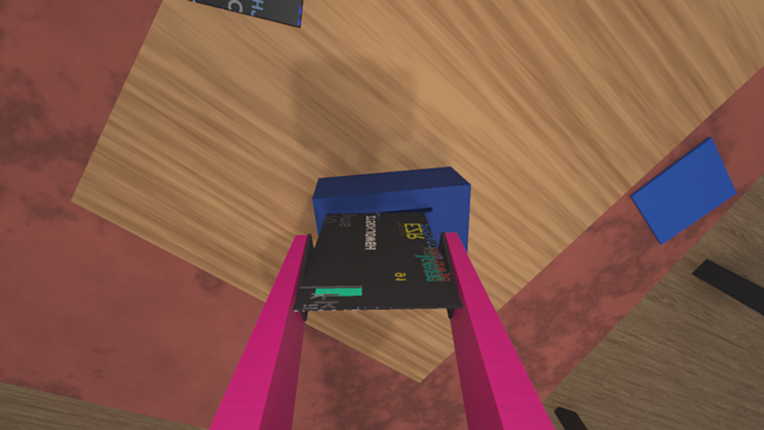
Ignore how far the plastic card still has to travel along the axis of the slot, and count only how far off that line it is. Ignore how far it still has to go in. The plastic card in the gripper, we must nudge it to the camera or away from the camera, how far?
Away from the camera, 2.8 mm.

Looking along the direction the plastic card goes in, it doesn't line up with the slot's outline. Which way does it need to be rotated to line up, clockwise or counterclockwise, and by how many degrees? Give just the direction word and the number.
counterclockwise 4

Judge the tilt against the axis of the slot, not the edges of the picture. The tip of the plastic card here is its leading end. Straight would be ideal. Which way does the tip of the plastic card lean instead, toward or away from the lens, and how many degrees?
Away from the lens, 2°

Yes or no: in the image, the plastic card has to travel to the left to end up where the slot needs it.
No

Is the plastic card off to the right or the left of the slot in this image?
The left

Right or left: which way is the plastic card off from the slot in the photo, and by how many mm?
Left, 4.3 mm

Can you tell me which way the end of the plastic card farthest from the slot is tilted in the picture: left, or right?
Left

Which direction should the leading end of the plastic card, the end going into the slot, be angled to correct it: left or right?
left
